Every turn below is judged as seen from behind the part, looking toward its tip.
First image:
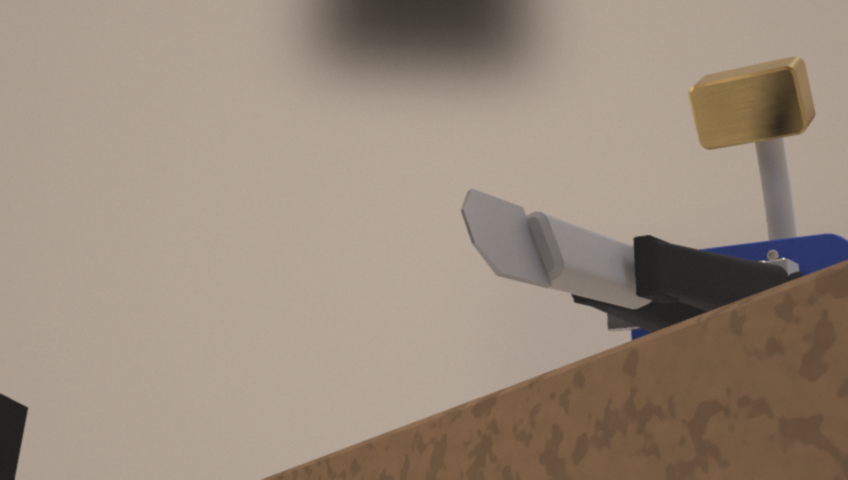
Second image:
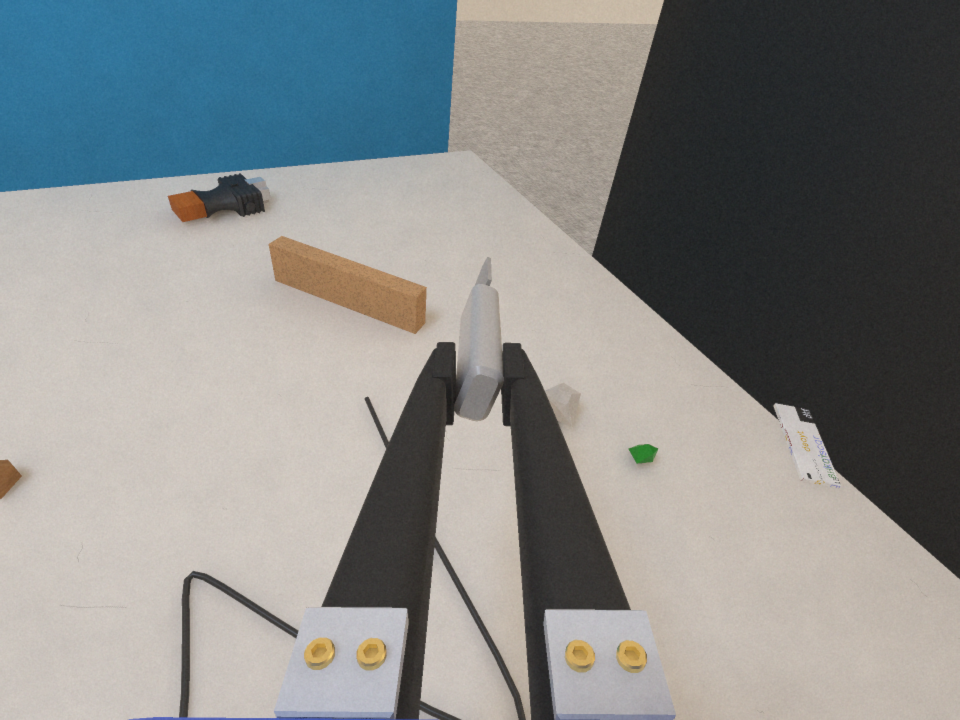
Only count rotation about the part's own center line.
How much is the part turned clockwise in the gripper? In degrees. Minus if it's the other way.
20
